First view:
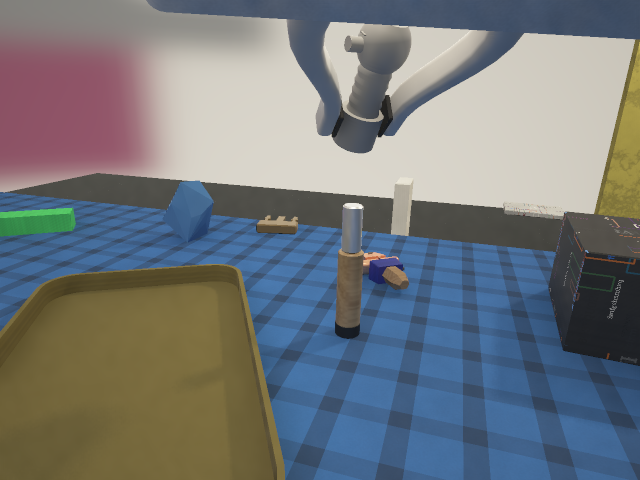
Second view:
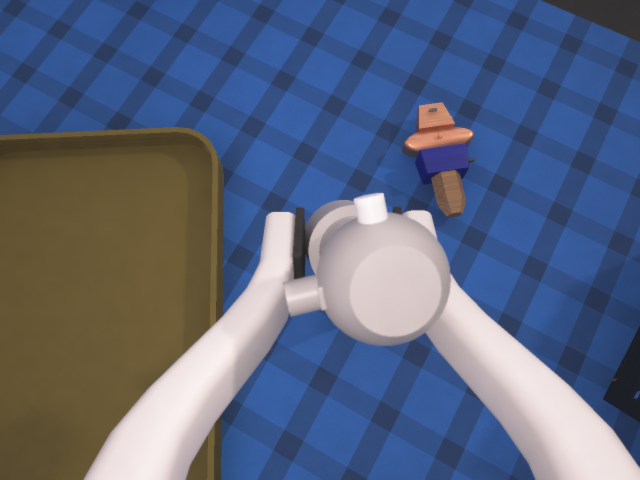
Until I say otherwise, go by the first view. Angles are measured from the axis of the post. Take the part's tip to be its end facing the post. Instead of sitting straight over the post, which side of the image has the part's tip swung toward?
Left
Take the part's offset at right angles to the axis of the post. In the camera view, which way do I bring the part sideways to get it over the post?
To the right
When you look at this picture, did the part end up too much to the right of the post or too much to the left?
left
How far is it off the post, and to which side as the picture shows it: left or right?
2 mm to the left
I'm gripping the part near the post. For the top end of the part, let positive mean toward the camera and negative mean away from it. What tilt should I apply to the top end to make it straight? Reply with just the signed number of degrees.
-23
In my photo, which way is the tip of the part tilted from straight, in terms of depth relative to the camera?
Away from the camera
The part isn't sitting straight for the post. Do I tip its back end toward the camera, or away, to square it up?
Away
